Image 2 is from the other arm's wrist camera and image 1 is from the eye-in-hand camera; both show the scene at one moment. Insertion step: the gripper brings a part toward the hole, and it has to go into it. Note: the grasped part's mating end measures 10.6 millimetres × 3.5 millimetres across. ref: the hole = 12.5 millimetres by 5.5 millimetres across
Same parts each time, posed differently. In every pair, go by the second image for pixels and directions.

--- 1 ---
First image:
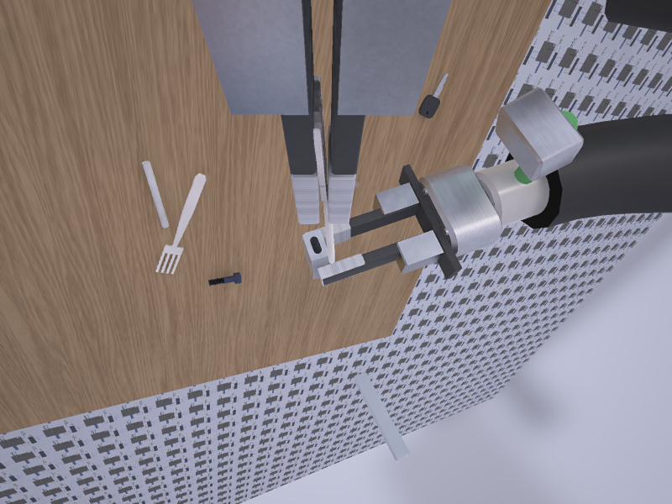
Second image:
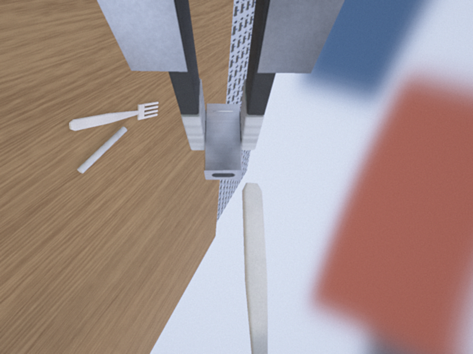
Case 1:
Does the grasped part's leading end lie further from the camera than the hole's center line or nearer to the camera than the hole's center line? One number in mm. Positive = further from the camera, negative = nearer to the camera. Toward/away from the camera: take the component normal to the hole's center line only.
-5.1
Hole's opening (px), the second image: [223, 175]

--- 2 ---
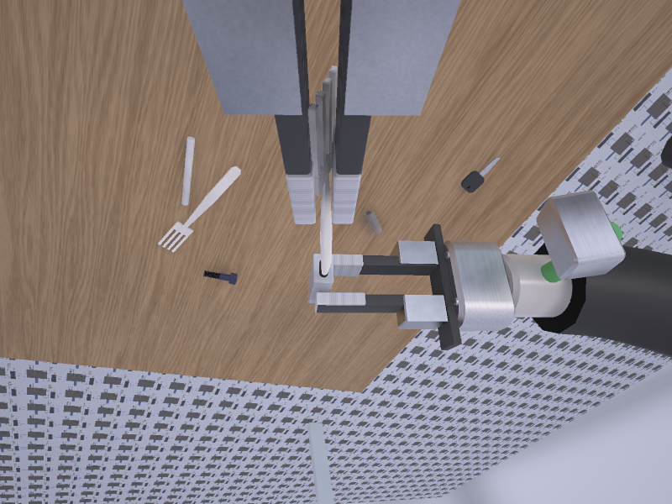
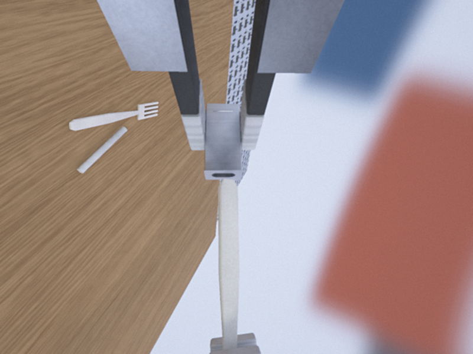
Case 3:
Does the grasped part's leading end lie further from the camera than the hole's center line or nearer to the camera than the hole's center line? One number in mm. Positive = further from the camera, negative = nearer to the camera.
-1.5
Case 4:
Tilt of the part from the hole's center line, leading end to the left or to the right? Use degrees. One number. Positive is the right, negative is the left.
0
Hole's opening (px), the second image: [223, 175]
